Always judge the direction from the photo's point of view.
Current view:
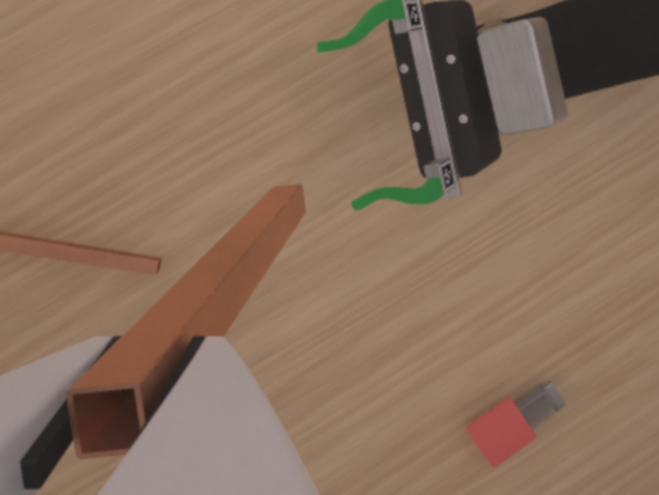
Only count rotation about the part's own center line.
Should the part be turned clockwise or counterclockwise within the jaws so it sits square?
clockwise
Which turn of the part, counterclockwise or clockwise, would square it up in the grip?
clockwise
